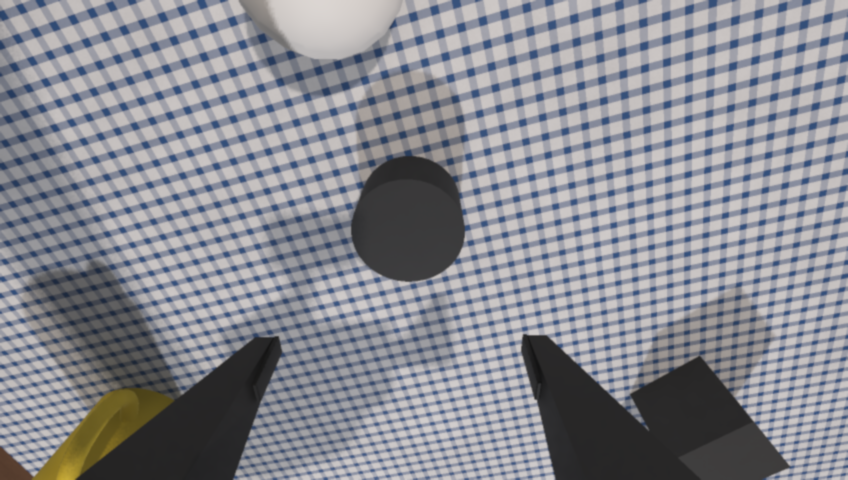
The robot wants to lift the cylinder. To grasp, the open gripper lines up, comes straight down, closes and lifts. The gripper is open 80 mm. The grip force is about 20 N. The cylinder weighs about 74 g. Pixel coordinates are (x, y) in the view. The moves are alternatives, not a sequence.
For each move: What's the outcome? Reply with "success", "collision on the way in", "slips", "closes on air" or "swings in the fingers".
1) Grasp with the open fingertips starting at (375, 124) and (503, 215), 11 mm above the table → slips
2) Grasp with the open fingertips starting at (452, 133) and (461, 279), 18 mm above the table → slips
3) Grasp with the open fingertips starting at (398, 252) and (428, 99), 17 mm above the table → collision on the way in
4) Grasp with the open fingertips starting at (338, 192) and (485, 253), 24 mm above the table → success
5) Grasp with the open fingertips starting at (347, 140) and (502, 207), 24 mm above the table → slips
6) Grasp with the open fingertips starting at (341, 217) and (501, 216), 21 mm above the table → success
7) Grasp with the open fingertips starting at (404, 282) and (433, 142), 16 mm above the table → success
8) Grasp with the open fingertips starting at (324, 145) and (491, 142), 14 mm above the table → closes on air
